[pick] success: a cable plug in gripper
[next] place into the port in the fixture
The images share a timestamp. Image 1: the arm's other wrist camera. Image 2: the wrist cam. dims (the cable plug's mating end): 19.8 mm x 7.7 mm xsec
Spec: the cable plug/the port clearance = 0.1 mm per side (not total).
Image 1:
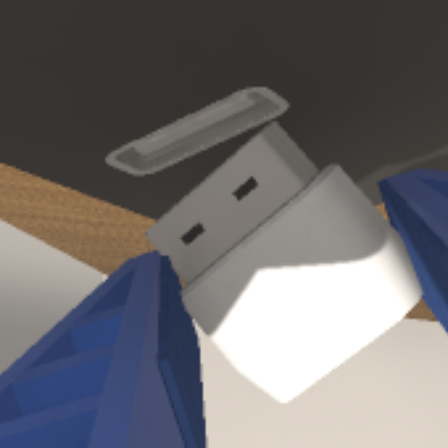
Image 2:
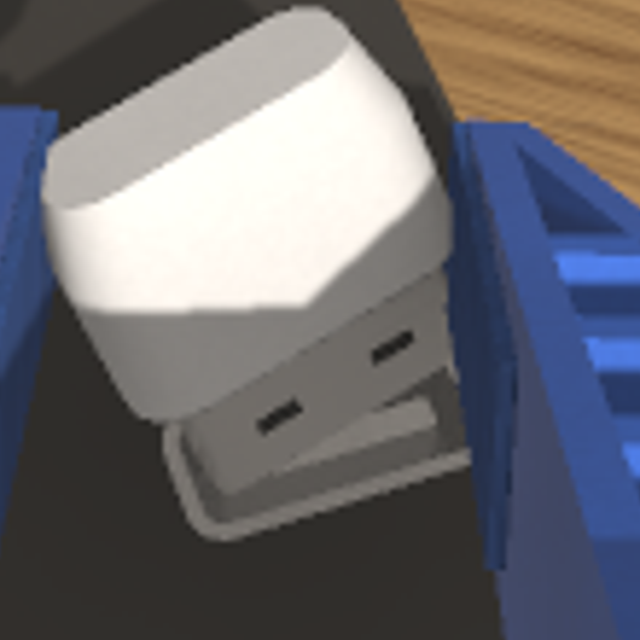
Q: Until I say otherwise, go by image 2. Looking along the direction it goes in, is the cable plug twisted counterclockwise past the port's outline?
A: Yes.

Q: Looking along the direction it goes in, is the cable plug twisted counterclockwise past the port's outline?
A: Yes.

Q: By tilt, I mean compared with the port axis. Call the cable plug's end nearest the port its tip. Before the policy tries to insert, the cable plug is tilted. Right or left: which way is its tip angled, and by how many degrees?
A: Right, 27 degrees

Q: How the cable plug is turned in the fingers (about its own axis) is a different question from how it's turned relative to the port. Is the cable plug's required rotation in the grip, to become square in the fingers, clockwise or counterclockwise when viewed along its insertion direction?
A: Clockwise

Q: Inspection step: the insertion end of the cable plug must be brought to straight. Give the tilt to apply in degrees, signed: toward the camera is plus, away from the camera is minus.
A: -18°
